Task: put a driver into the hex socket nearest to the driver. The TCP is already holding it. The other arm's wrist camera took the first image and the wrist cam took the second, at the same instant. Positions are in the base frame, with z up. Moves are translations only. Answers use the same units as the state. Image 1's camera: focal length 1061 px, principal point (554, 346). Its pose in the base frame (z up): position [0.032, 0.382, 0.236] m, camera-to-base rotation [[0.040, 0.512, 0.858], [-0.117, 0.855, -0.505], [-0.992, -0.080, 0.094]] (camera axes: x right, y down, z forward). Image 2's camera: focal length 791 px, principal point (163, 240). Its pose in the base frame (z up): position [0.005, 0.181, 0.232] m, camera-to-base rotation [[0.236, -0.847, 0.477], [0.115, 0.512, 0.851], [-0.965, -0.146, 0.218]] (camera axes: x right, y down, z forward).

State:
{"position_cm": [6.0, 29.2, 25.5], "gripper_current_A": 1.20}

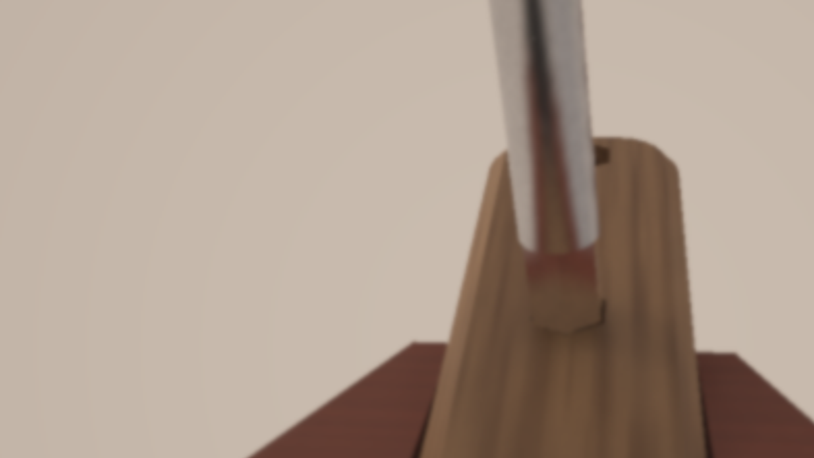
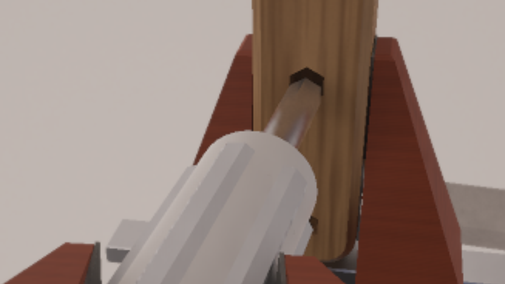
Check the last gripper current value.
1.20 A

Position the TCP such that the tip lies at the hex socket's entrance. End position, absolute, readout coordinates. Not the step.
[6.1, 29.1, 25.5]

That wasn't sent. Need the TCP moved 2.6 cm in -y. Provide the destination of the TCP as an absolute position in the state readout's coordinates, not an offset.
[6.0, 26.6, 25.5]
